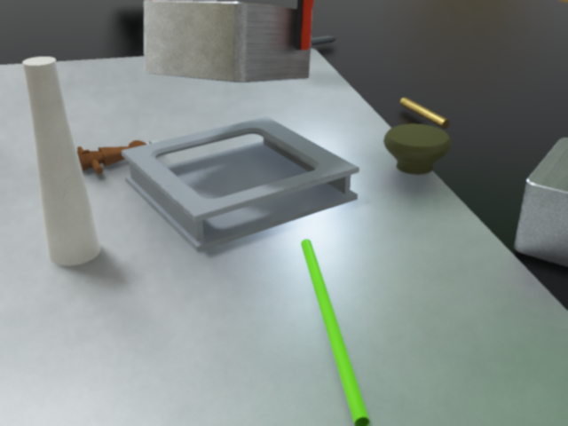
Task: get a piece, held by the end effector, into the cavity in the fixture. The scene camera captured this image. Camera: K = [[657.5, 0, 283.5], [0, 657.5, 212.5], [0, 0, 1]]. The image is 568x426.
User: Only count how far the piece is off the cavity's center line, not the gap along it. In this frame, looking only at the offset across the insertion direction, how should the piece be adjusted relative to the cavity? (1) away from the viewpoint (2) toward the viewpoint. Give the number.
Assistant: 2
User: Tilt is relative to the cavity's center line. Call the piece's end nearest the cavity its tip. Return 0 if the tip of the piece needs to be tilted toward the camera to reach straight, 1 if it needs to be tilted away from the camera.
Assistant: 1
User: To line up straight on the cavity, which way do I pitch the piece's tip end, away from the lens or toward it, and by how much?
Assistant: Away from the lens, 13°
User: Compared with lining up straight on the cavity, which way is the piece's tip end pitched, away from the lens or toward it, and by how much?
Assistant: Toward the lens, 13°
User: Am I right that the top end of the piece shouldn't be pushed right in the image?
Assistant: Yes
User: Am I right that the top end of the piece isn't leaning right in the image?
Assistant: No
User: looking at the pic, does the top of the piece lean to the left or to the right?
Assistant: right
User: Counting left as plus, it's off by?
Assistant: 0.8 mm
